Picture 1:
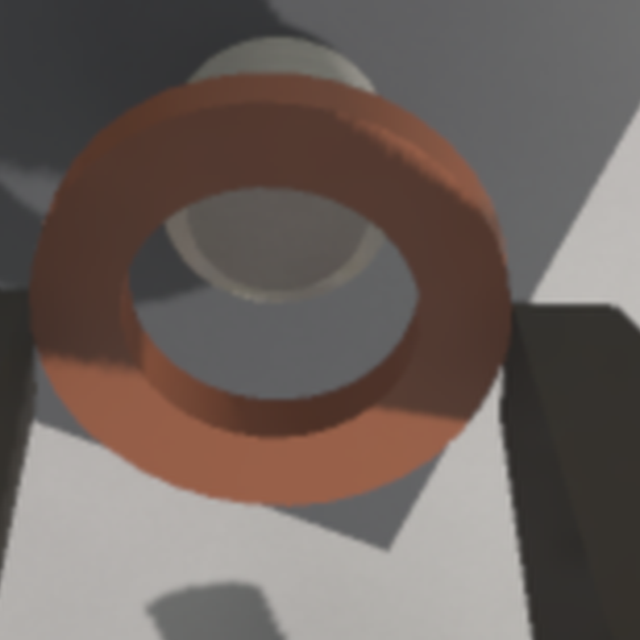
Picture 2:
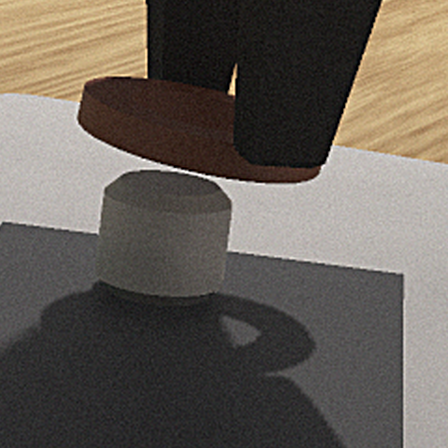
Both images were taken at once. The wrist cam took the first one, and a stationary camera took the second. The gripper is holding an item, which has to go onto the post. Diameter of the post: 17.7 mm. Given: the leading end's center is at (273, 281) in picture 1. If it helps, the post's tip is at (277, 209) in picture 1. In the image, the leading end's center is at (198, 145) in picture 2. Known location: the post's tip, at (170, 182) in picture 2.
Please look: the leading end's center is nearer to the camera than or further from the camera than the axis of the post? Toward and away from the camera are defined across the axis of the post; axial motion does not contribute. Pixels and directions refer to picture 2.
Further
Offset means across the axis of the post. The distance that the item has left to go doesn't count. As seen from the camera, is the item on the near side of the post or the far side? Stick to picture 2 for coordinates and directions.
far
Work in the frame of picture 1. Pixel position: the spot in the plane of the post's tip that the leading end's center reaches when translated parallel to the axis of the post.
(274, 249)
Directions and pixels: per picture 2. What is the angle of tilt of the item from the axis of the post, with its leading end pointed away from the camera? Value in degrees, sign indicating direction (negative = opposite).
0
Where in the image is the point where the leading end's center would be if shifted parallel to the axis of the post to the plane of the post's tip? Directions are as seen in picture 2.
(194, 183)
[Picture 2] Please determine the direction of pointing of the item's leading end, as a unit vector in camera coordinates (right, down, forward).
[-0.24, 0.96, 0.11]
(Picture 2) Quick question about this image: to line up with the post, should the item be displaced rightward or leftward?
It should be displaced leftward.
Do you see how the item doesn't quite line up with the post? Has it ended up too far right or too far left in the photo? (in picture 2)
It's ended up too far right.
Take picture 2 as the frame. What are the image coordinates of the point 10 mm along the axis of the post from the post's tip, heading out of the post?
(179, 110)
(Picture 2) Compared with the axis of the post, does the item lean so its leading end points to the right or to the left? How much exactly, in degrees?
6° left
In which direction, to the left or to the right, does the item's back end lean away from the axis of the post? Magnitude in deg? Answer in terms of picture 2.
6° right
